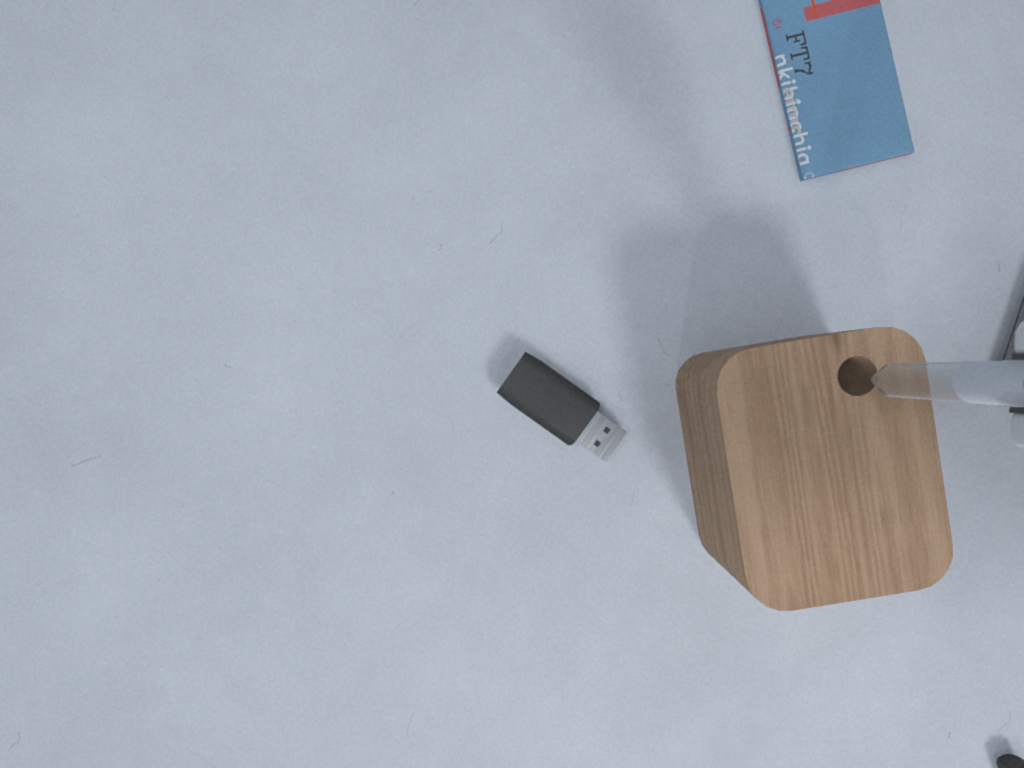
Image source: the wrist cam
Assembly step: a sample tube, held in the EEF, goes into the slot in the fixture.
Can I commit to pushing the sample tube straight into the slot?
Yes. It's lined up and straight, so slide it straight in.

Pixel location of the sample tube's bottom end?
[874, 379]

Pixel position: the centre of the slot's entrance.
[857, 376]

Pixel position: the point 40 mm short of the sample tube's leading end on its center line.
[1006, 383]

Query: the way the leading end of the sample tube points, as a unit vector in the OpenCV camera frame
[0.01, -0.02, 1.00]

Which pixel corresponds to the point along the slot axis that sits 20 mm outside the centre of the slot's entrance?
[907, 377]

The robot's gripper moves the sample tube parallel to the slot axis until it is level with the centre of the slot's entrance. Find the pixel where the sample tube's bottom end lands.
[854, 378]

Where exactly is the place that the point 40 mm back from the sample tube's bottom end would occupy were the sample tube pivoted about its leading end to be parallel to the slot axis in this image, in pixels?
[1007, 383]
